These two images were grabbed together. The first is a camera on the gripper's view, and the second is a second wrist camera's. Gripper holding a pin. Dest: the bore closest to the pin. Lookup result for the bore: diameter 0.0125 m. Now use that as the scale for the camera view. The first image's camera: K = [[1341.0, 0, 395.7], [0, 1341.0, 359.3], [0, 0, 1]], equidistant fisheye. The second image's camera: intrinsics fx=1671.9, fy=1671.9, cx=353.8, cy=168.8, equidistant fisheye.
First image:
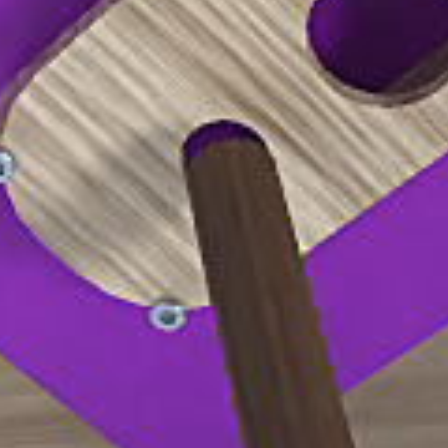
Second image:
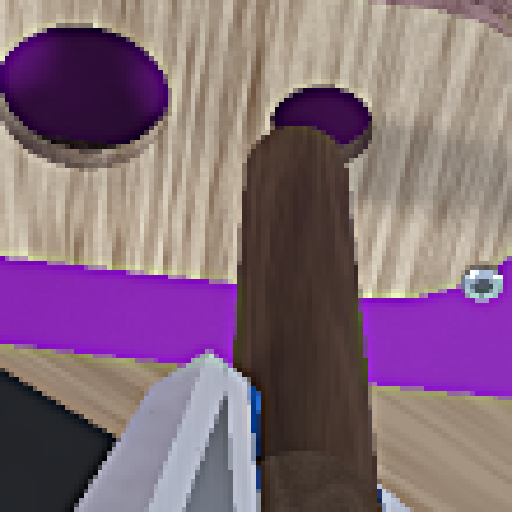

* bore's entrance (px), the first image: [225, 159]
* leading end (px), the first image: [230, 174]
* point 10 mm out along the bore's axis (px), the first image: [219, 198]
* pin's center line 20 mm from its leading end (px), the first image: [257, 284]
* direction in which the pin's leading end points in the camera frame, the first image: [-0.24, -0.76, 0.60]
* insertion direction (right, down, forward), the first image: [-0.02, -0.63, 0.78]
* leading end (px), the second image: [296, 174]
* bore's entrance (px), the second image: [321, 128]
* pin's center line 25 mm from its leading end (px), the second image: [297, 262]
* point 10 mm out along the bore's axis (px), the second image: [322, 180]
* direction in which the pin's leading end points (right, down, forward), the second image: [-0.04, -0.36, 0.93]
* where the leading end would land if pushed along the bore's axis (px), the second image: [296, 131]
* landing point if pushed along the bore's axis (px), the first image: [235, 143]

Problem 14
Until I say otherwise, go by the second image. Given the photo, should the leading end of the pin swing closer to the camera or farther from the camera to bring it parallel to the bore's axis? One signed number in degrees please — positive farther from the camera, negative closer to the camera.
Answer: -18

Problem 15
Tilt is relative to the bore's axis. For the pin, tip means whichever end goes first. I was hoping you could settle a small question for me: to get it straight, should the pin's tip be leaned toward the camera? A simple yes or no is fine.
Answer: Yes

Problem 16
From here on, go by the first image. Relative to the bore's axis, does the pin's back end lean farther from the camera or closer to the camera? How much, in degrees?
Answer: 10° farther

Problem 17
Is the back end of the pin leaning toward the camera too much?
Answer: No

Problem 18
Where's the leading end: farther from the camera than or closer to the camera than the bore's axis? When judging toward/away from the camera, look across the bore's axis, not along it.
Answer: closer

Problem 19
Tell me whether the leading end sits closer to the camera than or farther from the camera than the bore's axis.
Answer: closer
